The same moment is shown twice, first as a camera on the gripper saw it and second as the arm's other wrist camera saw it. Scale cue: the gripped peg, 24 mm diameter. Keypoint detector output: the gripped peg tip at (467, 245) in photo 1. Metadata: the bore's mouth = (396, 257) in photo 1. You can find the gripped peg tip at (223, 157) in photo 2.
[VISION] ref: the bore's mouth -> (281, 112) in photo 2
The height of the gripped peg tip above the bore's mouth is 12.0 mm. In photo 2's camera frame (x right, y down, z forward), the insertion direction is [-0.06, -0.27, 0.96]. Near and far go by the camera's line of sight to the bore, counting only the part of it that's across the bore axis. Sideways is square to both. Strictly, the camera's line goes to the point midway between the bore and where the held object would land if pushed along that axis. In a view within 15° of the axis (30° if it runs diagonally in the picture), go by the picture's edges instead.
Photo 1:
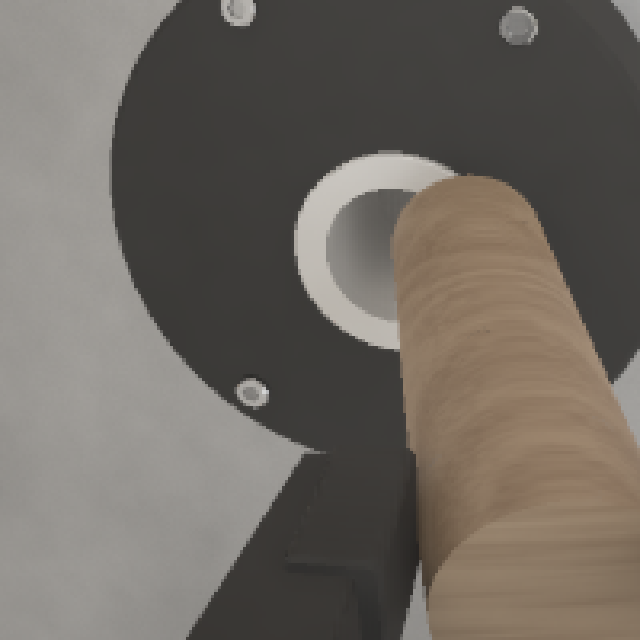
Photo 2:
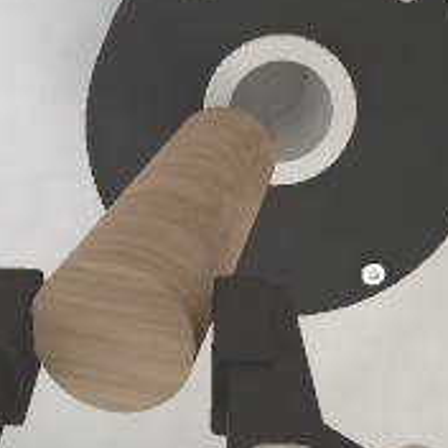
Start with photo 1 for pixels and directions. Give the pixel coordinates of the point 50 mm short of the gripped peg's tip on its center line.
(507, 401)
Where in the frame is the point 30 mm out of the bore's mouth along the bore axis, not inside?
(355, 332)
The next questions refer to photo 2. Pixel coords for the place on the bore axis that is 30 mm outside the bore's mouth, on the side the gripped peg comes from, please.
(298, 148)
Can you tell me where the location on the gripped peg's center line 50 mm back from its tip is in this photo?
(173, 238)
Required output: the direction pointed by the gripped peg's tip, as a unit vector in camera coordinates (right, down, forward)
[0.18, -0.25, 0.95]
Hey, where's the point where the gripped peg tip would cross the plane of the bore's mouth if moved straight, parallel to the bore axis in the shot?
(220, 142)
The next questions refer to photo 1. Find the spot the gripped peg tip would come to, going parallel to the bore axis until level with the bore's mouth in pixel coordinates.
(478, 219)
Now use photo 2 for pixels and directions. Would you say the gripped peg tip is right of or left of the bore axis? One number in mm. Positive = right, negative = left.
-16.1
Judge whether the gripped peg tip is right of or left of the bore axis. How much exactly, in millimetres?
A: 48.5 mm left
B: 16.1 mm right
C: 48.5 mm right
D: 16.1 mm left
D
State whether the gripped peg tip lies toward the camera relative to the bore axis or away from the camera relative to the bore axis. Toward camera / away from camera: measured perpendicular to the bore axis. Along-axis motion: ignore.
Away
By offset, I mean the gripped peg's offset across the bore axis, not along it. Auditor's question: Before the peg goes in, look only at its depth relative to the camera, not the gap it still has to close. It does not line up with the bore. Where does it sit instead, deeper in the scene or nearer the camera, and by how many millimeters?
Deeper in the scene, 2.3 mm
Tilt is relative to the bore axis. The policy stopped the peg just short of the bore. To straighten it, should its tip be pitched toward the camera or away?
Its tip should be pitched toward the camera.
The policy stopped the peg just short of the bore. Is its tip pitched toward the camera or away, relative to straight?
Its tip is pitched away from the camera.
